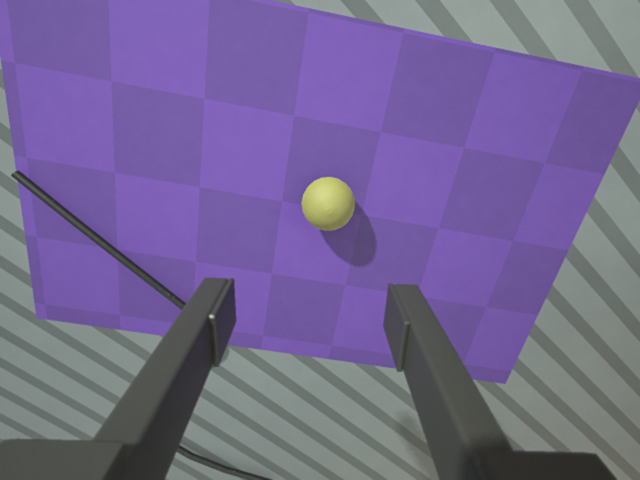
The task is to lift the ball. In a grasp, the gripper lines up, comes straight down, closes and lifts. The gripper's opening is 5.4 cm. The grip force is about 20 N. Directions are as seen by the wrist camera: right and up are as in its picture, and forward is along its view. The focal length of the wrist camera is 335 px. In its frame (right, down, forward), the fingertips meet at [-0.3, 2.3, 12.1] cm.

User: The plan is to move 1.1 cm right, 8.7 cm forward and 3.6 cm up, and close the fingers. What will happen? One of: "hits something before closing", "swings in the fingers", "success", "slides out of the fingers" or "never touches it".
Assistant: never touches it
